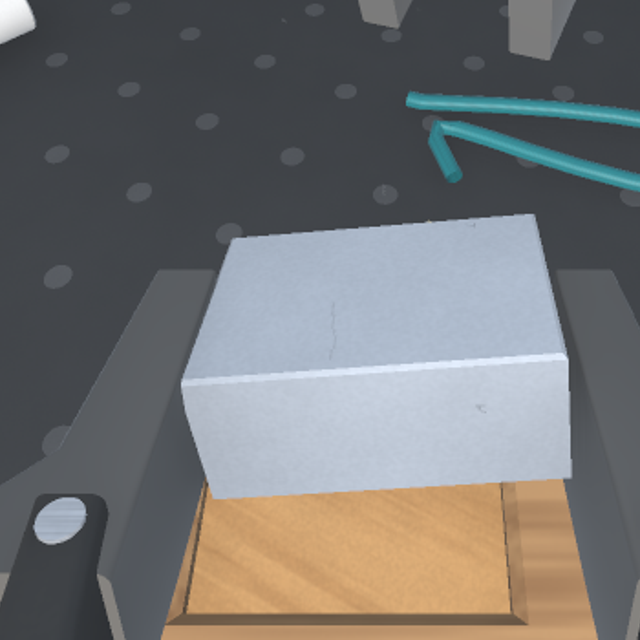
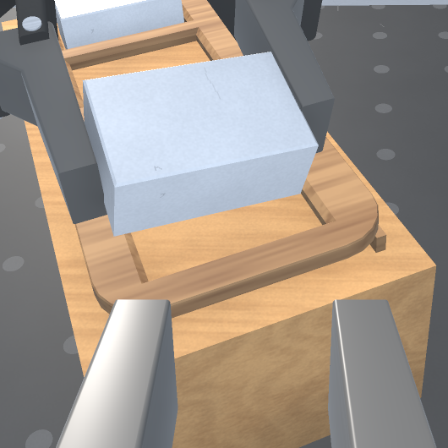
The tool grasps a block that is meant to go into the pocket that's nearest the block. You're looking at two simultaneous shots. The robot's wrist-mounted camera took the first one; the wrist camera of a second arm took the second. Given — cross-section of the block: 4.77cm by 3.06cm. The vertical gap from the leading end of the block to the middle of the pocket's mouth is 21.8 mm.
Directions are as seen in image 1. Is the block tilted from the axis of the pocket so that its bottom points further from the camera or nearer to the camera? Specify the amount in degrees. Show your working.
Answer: Bottom at [393, 401]
20 mm back along its center line: [377, 296]
If it were straight, that would be at [392, 335]
The difference has a component of 44.7 px further from the camera
At about 6.62 px/mm, that's 44.7 / 6.62 = 6.8 mm
Its upper end leans asin(6.8 / 20) = 20° that way, so its bottom points nearer to the camera
=> nearer, 20 deg
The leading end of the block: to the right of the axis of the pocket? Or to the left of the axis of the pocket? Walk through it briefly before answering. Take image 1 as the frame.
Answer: Bottom at [393, 401], pocket at [352, 492]
Gap along the axis ≈ 21.8 mm
Pushed straight in, it lands at [395, 457]
Its miss has a component of 45.6 px to the right
Scale that way ≈ 5.98 px/mm
Offset = 45.6 / 5.98 = 7.6 mm
=> right
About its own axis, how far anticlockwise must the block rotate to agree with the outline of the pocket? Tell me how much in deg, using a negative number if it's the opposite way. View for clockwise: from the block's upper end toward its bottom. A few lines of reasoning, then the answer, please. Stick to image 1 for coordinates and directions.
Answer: Across its bottom, its midline runs from [242, 412] to [549, 391]
Matched to the pocket, that would run from [242, 412] to [549, 391]
So it's rolled about 0°
=> 0
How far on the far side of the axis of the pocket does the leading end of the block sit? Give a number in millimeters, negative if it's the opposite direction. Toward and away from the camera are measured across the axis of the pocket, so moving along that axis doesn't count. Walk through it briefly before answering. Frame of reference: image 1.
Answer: Image 1: bottom at [393, 401], pocket at [352, 492]
Image 2: bottom at [192, 165], pocket at [219, 208]
Let g be the gap along the axis, d the offset away from image 1's camera, and s the offset to the right in image 1
s ≈ 7.6 mm
In image 1 it looks 11.0 mm out along the axis: 0.32 g + 0.94 d - 0.08 s = 11.0
In image 2 it looks 11.6 mm out along the axis: 0.75 g - 0.62 d - 0.23 s = 11.6
Solving: g = 21.9 mm, d = 4.9 mm
=> 4.9
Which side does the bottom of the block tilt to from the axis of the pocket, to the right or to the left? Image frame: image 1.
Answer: right
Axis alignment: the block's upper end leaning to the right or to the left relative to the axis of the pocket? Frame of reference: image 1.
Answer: left
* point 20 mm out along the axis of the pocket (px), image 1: [345, 444]
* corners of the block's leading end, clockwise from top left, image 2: [87, 137], [257, 106], [297, 193], [115, 235]
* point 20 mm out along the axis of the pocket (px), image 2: [212, 151]
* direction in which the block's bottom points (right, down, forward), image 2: [-0.17, 0.60, 0.78]
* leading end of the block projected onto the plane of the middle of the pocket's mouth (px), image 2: [201, 228]
